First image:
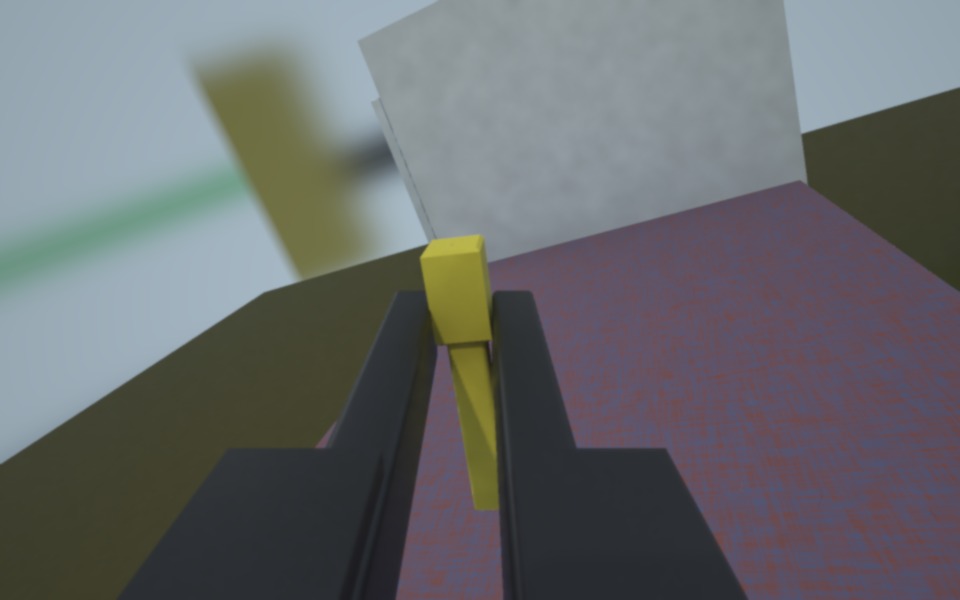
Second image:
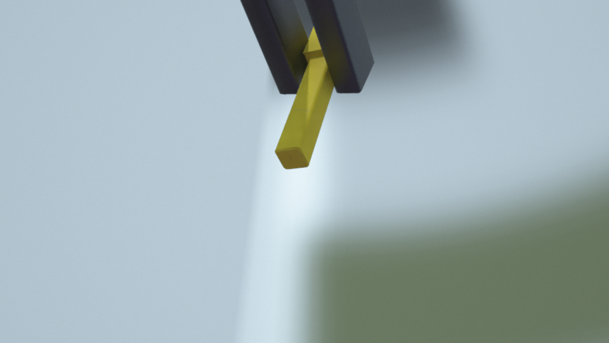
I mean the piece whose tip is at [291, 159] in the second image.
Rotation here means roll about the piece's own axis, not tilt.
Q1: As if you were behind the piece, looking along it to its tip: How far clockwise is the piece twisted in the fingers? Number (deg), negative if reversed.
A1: 4.2
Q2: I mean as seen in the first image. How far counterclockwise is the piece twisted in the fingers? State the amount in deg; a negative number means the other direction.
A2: -4.2
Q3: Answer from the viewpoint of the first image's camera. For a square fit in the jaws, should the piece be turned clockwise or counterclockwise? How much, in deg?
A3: counterclockwise, 4.2°
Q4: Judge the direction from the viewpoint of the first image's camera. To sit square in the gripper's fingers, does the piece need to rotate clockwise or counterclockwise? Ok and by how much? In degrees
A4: counterclockwise, 4.2°
